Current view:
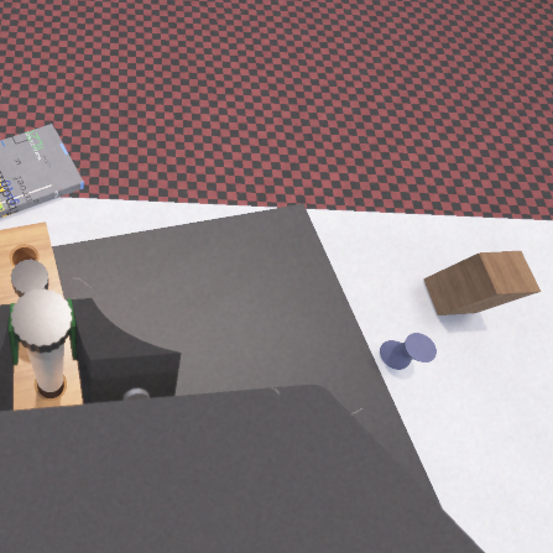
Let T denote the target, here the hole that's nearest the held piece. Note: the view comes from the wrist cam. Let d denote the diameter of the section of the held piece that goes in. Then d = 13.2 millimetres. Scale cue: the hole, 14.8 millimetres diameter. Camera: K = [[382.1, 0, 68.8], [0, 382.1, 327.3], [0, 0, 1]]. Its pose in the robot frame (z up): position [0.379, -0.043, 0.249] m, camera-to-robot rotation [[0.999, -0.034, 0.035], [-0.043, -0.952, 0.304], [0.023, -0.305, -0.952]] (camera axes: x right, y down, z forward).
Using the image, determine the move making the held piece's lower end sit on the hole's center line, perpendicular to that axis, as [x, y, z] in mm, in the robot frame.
[0.0, -0.8, 0.0]

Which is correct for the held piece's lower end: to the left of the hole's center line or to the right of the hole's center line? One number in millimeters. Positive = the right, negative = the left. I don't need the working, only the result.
0

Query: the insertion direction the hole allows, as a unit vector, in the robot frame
[0.00, 0.00, -1.00]
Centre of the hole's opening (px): (50, 384)
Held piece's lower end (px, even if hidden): (50, 379)
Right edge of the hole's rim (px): (64, 384)
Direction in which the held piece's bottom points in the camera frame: [-0.02, 0.31, 0.95]

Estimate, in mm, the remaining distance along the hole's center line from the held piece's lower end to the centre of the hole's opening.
Can't tell exactly from nearly end-on: roughly 4 to 26 mm. A look from the side would settle it.
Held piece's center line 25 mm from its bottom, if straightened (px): (48, 369)
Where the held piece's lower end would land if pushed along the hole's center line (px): (50, 382)
